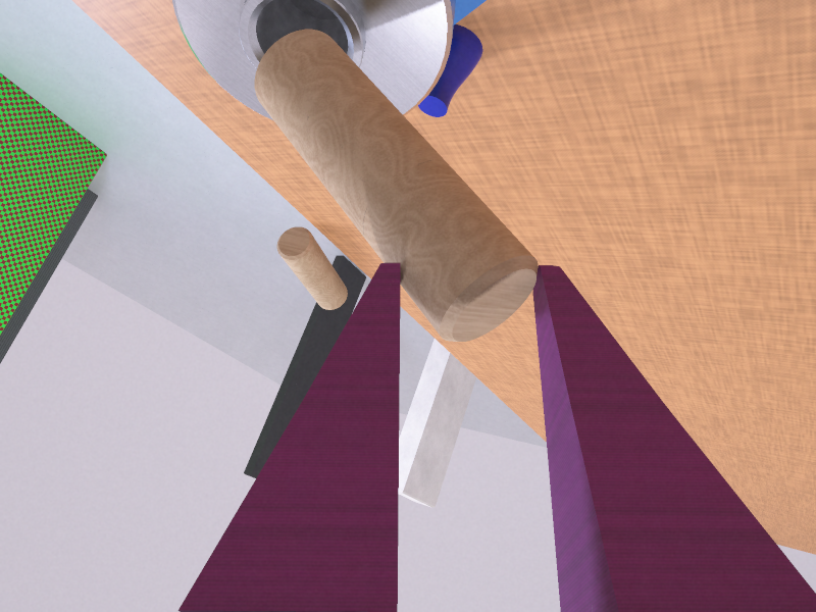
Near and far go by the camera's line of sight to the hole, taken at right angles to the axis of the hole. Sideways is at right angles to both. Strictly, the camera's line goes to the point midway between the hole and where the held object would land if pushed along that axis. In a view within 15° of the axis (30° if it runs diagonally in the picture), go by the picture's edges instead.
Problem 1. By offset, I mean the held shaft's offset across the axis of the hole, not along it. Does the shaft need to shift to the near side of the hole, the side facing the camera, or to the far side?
far
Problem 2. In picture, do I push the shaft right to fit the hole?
No
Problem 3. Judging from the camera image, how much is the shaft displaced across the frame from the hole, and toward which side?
1 mm toward the right
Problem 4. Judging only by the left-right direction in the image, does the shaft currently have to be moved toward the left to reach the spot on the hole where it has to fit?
Yes
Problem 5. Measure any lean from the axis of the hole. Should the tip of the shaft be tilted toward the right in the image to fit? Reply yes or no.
yes
